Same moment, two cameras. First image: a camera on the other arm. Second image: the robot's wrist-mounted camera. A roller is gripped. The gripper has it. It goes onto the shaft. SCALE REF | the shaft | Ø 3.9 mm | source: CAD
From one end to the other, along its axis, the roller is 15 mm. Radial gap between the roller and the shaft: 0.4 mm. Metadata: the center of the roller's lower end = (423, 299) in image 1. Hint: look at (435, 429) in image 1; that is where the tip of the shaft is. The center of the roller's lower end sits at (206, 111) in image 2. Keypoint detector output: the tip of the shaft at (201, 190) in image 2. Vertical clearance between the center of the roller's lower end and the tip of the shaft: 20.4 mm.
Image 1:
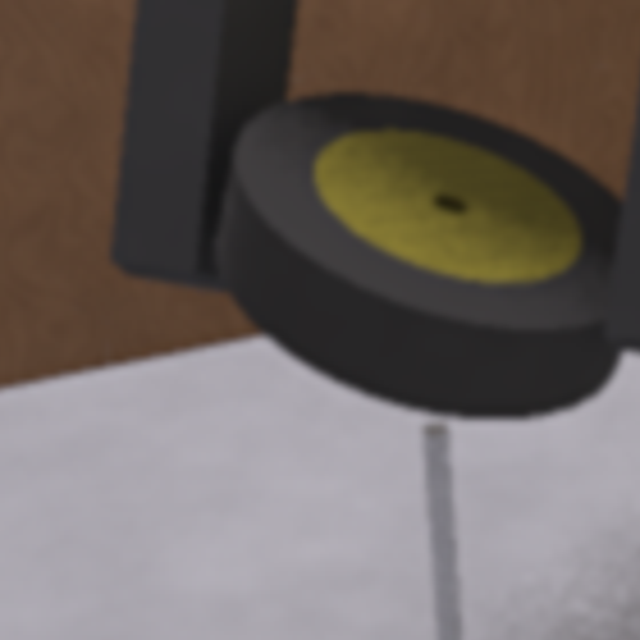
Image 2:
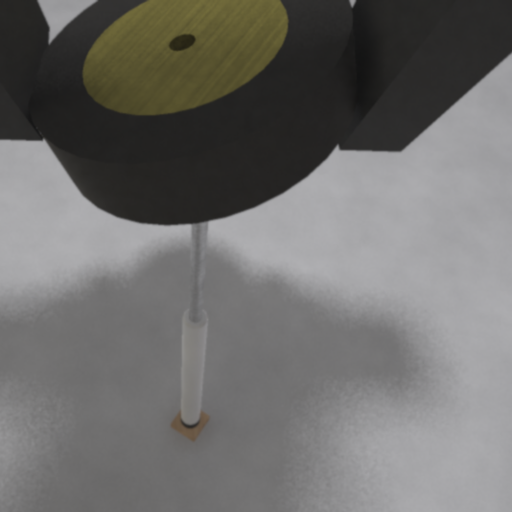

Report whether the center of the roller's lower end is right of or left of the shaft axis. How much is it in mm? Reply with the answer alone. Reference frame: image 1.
0 mm
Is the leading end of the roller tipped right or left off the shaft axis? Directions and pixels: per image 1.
left
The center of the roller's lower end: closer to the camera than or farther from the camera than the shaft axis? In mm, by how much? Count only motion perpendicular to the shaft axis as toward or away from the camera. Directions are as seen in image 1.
1 mm closer
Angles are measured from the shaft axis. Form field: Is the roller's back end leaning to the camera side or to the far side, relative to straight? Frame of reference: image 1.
The back end leans 6° to the camera side.
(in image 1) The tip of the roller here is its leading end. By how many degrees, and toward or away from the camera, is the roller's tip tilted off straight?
6 degrees, away from the camera.
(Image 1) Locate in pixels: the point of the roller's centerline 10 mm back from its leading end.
(441, 235)
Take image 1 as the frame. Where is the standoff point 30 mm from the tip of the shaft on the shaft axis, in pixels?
(422, 230)
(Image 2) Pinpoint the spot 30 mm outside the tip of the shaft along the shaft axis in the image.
(207, 69)
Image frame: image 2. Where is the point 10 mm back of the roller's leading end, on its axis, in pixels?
(190, 66)
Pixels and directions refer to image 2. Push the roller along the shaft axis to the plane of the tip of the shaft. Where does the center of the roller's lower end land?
(202, 188)
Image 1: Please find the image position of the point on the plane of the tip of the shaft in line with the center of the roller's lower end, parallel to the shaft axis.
(432, 431)
